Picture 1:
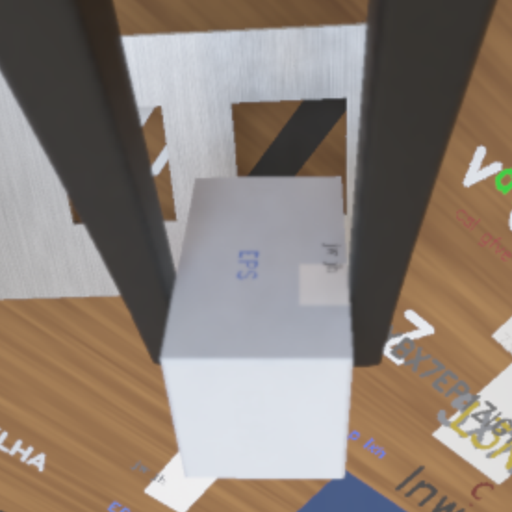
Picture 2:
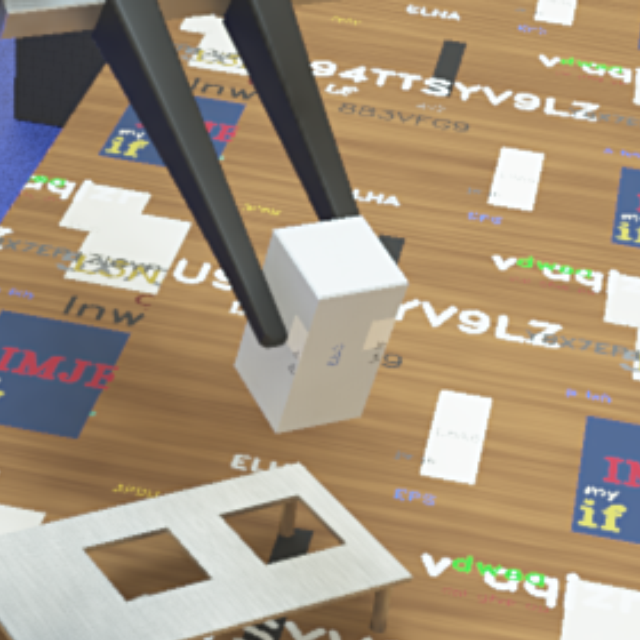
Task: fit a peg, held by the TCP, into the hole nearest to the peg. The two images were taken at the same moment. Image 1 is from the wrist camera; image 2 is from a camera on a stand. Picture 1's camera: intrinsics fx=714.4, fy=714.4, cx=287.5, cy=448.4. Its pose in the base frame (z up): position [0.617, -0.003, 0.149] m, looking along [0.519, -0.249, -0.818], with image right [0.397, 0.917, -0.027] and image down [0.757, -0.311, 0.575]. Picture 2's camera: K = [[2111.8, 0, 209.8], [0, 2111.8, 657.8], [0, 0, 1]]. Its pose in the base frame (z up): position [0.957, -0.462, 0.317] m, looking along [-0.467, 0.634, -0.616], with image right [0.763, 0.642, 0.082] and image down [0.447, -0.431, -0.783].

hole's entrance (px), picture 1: [291, 161]
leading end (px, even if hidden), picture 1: [270, 238]
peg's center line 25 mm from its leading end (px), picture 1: [266, 317]
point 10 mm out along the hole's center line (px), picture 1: [290, 171]
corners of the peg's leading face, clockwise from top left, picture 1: [199, 179], [337, 178], [333, 291], [212, 291]
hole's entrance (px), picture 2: [282, 529]
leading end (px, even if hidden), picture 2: [296, 392]
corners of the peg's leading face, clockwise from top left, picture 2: [236, 368], [316, 353], [357, 417], [276, 433]
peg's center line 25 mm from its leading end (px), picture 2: [317, 328]
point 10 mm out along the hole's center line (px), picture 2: [285, 501]
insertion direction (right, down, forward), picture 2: [-0.08, 0.78, 0.62]
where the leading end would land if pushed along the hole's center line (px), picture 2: [278, 537]
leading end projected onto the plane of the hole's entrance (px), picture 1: [279, 174]
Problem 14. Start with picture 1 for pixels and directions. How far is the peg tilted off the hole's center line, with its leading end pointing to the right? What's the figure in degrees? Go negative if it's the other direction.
-1
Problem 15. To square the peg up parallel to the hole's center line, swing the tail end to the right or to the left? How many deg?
1 degree left
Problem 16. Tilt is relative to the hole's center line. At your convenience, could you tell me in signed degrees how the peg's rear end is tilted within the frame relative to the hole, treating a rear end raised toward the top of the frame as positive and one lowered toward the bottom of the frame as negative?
-15°
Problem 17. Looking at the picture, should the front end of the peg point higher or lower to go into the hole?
lower
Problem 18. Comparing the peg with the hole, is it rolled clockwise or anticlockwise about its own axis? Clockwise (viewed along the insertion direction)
clockwise
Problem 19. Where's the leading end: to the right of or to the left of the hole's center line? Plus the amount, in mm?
3.0 mm left
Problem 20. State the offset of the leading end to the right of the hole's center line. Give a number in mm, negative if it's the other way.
-3.0
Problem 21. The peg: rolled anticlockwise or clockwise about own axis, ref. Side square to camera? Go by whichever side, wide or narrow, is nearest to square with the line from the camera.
anticlockwise
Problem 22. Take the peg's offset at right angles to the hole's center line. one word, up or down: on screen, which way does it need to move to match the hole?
up
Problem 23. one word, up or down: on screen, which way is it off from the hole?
down
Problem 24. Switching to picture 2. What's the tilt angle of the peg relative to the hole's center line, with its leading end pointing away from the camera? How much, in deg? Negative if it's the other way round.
12
